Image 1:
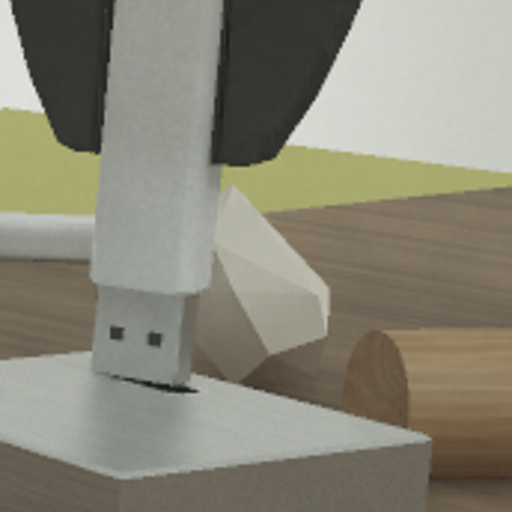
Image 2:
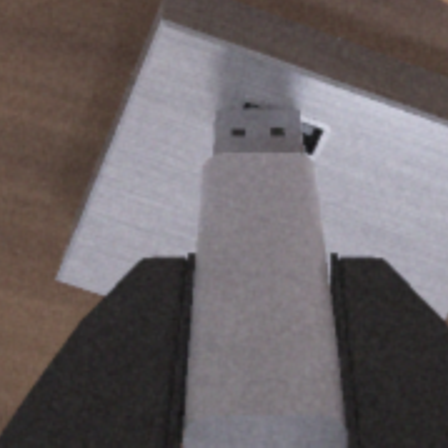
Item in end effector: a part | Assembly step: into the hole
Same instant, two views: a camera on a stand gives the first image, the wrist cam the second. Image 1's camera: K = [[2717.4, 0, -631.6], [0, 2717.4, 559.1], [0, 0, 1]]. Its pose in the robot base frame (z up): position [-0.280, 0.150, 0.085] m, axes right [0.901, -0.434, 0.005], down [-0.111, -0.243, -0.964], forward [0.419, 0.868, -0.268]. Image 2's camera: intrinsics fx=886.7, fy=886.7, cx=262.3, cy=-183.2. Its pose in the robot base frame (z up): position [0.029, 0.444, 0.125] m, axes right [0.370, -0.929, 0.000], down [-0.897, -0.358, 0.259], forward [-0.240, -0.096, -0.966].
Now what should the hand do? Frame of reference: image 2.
Roll the part 22° clockwise, as seen from its rear end. Move the part 3 mm to the right and 1 mm further from the camera. Then slide it straight in.
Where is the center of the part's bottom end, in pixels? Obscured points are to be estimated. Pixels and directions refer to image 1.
[139, 377]
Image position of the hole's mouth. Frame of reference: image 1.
[156, 384]
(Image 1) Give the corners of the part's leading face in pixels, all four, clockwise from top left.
[89, 372], [105, 367], [190, 382], [174, 387]
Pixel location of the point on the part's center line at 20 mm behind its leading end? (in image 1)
[154, 223]
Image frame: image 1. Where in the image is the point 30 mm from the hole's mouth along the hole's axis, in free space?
[176, 150]
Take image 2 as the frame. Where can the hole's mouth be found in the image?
[279, 128]
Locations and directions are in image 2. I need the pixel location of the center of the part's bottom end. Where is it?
[257, 121]
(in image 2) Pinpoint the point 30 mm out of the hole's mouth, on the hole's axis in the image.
[284, 291]
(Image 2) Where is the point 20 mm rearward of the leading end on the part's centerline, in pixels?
[259, 220]
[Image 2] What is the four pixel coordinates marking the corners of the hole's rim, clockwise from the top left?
[245, 101], [325, 129], [312, 155], [233, 128]
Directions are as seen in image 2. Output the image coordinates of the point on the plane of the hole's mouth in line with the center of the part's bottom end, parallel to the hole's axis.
[257, 120]
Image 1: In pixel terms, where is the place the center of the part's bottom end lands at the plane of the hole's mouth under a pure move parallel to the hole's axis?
[139, 379]
